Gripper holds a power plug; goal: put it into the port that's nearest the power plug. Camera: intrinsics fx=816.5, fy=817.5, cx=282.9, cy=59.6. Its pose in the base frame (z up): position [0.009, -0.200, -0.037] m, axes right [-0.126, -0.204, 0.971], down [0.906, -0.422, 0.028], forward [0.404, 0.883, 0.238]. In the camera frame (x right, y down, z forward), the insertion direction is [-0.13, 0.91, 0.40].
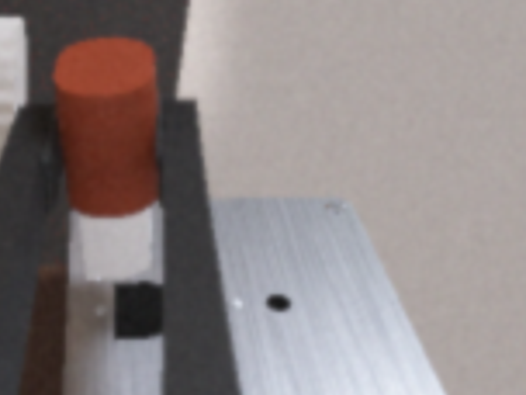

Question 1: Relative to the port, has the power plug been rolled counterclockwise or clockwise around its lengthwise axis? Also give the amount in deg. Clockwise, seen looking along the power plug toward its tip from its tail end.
4° clockwise

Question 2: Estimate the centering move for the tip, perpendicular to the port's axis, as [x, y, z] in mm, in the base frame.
[0.0, -3.5, 5.5]

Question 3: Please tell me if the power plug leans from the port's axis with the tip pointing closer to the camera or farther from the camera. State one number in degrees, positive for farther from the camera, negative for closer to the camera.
+4

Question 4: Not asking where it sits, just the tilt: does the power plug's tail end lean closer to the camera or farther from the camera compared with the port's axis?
closer

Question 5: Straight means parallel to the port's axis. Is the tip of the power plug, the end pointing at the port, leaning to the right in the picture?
Yes

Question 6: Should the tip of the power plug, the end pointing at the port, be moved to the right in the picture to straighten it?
No

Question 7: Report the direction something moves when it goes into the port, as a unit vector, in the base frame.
[1.00, 0.00, 0.00]

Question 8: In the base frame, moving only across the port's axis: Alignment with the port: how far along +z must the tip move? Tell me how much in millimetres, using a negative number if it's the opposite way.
+5.5

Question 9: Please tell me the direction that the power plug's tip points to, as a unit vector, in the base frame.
[0.99, 0.06, 0.11]
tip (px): (120, 249)
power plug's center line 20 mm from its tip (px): (114, 170)
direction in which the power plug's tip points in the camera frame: [-0.03, 0.88, 0.48]

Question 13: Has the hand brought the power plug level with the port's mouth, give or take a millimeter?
no
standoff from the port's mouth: 12.8 mm
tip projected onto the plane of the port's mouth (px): (118, 298)
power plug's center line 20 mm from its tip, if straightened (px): (125, 166)
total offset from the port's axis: 6.5 mm
